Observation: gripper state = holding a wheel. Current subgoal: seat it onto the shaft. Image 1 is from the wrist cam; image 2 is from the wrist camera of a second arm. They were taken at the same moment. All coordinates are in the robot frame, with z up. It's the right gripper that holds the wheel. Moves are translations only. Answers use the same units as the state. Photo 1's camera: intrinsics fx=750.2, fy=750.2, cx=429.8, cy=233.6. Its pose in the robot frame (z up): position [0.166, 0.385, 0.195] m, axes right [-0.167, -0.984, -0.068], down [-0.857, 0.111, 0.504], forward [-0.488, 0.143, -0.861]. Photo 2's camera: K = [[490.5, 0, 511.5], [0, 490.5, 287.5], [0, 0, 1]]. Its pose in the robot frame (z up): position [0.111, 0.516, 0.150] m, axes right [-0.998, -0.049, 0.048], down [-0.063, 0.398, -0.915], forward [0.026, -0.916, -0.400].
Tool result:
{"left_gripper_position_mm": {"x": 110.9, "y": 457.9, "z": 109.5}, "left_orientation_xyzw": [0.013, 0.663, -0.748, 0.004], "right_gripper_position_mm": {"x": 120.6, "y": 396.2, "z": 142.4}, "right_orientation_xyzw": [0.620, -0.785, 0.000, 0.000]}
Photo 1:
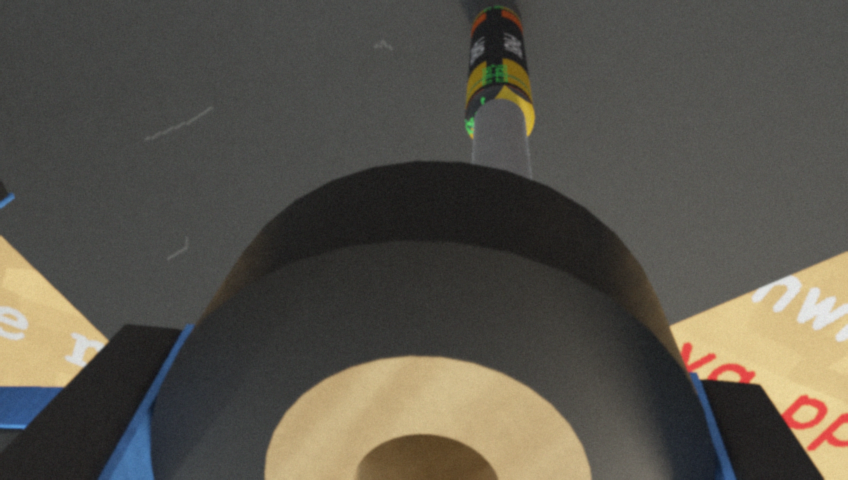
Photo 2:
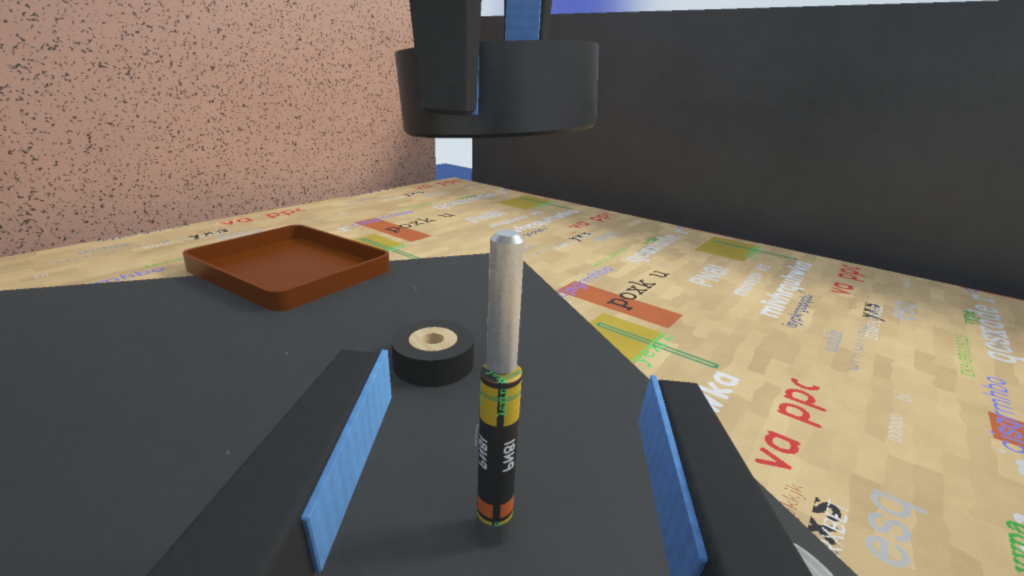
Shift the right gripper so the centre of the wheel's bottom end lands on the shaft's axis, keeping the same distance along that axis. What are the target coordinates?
{"x": 118.1, "y": 389.7, "z": 142.4}
